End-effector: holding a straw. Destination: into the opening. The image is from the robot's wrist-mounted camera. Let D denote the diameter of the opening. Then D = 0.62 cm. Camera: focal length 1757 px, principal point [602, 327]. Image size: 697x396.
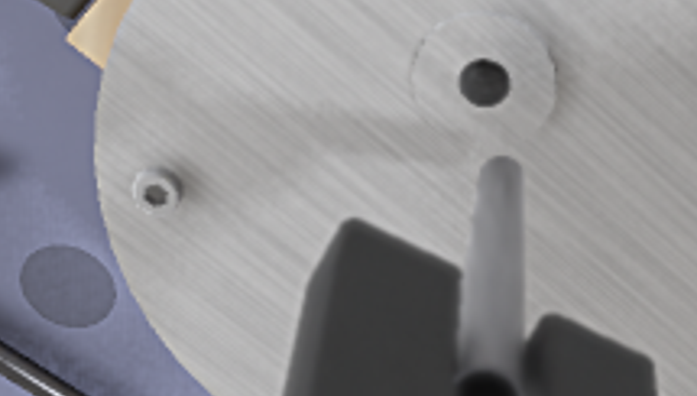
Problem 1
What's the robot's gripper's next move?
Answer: Swing the straw's rear end 18 deg further from the camera, pivoting on its tip. Shift the straw 4 mm to the left and 4 mm nearer to the camera. Then push it straight in.
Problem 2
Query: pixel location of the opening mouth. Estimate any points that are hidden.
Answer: [484, 83]
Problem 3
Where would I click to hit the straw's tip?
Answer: [501, 178]
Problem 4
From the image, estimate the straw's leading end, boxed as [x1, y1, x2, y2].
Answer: [478, 155, 525, 201]
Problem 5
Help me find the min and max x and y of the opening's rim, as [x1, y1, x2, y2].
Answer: [458, 59, 510, 107]
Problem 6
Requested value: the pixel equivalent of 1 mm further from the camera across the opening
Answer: 7.8
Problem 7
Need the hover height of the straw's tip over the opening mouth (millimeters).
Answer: 15
